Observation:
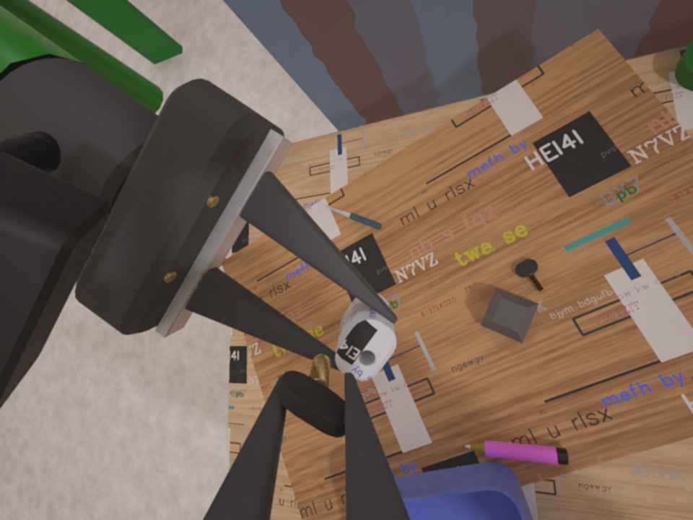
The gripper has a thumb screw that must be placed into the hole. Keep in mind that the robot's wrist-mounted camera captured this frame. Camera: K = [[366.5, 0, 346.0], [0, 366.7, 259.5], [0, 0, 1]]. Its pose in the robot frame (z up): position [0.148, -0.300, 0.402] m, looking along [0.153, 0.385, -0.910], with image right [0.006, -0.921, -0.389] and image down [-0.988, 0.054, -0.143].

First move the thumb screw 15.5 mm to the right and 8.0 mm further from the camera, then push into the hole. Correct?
Not yet. Tilt the thumb screw's back end 3° to the left and 6° further from the camera, pivoting on its tip. Then make that move, and push it straight in.

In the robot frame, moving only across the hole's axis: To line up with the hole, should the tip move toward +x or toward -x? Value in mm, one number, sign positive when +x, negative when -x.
-9.1

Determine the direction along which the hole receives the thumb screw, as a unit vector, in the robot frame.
[0.36, 0.32, -0.88]

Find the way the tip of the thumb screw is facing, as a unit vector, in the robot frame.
[0.26, 0.38, -0.89]

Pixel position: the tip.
[321, 362]

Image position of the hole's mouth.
[367, 358]

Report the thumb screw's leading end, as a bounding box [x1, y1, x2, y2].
[312, 353, 330, 371]

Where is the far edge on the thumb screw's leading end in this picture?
[320, 371]

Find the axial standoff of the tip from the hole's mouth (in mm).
21.9 mm

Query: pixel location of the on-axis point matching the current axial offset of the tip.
[367, 390]

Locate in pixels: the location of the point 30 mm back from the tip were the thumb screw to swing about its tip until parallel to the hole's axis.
[307, 423]

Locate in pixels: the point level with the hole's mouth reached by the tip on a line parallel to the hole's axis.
[328, 334]
